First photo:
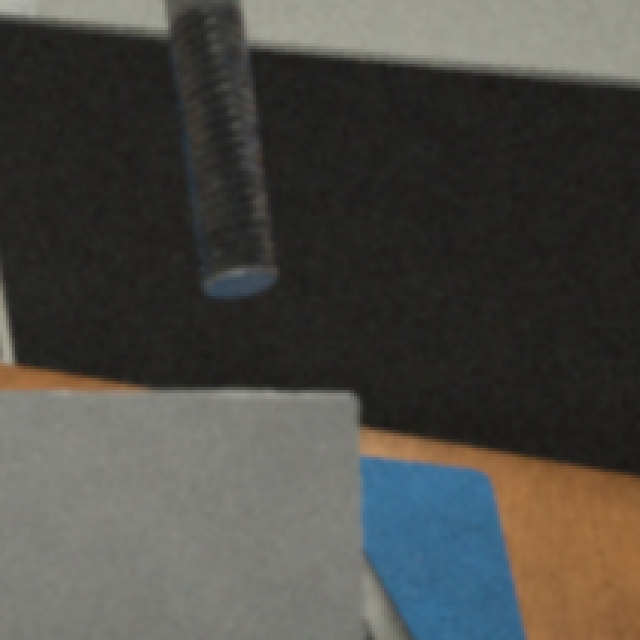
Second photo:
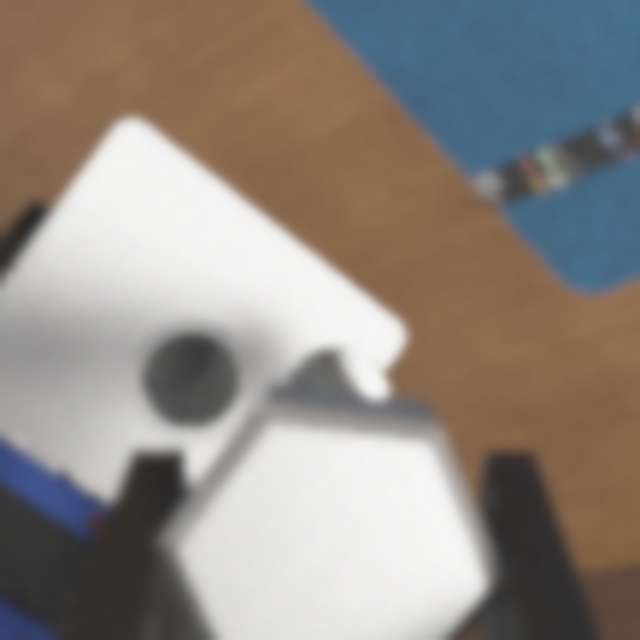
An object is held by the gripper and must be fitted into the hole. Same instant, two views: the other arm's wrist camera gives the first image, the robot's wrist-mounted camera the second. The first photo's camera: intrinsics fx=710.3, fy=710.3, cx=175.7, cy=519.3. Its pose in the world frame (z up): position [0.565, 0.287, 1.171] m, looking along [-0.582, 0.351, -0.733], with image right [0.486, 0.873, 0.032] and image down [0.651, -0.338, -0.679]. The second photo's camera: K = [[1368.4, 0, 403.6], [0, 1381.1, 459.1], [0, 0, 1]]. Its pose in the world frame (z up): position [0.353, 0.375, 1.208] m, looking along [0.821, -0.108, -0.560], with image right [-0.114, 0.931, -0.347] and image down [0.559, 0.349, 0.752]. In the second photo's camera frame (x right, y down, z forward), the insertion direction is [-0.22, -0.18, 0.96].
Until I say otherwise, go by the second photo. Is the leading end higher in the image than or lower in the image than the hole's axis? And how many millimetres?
higher, 1.9 mm
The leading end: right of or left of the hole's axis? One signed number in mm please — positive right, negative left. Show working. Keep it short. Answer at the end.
Leading end at (335, 392), hole at (192, 383)
Gap along the axis ≈ 25.5 mm
Pushed straight in, it lands at (303, 366)
Its miss has a component of 111.1 px right
Scale that way ≈ 7.43 px/mm
Offset = 111.1 / 7.43 = 15.0 mm
Final answer: 15.0
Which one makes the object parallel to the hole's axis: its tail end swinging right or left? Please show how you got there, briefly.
Leading end at (335, 392)
50 mm back along its center line: (334, 475)
If it were straight, that would be at (437, 475)
The difference has a component of 101.5 px left
At about 11.89 px/mm, that's 101.5 / 11.89 = 8.5 mm
Its tail end leans asin(8.5 / 50) = 10° that way, so its leading end points right
Final answer: right
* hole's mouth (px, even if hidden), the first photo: (175, 431)
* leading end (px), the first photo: (241, 285)
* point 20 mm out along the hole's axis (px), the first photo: (174, 289)
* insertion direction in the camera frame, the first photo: [0.00, 0.99, -0.10]
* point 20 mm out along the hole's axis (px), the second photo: (204, 405)
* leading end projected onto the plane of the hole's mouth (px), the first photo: (243, 447)
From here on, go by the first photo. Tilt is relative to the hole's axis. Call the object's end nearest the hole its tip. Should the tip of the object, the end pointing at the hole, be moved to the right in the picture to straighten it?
No
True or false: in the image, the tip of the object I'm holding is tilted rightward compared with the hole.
True
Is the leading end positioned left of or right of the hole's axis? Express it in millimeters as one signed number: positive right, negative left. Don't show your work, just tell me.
9.7
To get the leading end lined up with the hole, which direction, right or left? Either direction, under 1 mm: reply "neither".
left
